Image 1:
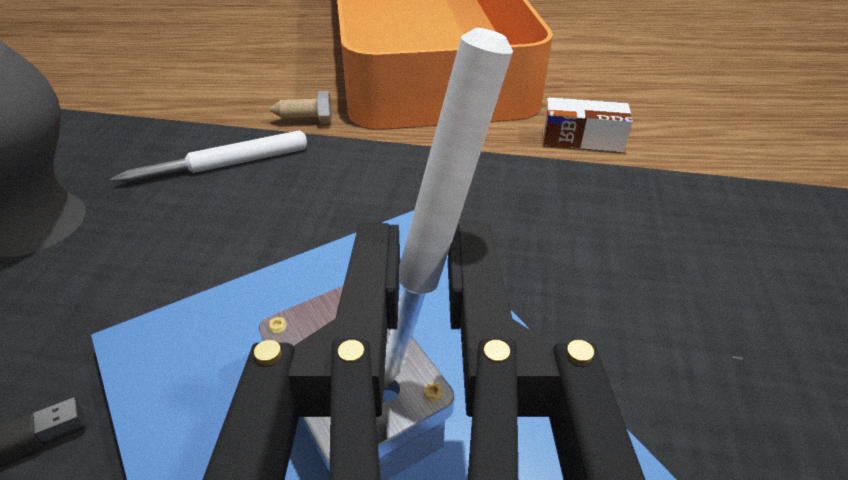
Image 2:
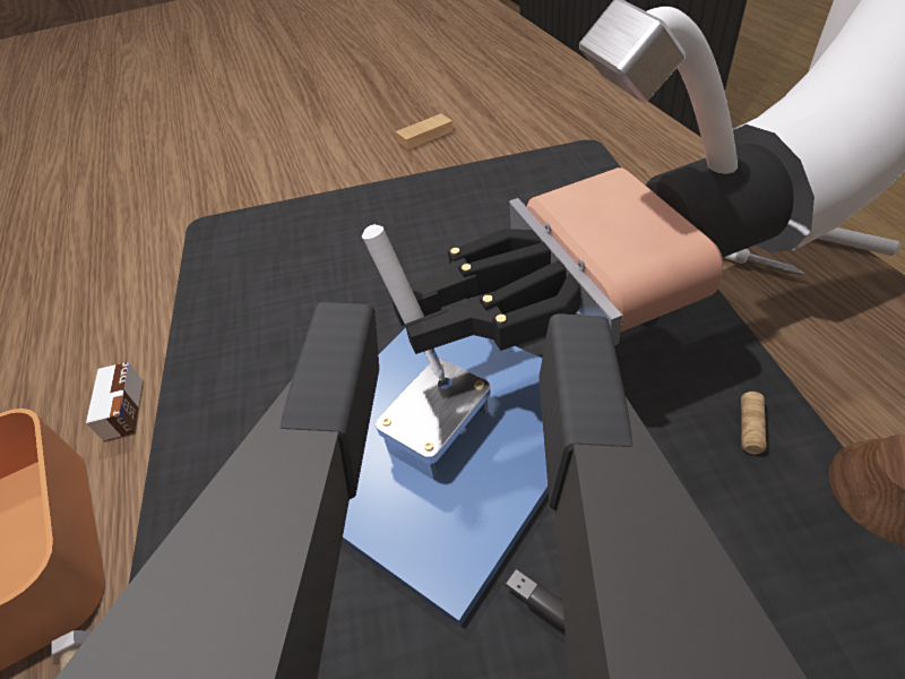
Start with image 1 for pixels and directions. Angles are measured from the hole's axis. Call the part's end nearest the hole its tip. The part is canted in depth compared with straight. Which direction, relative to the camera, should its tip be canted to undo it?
Away from the camera
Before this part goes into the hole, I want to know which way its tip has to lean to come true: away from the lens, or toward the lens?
Away from the lens
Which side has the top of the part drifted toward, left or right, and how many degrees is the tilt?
Right, 14°
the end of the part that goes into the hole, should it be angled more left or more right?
right
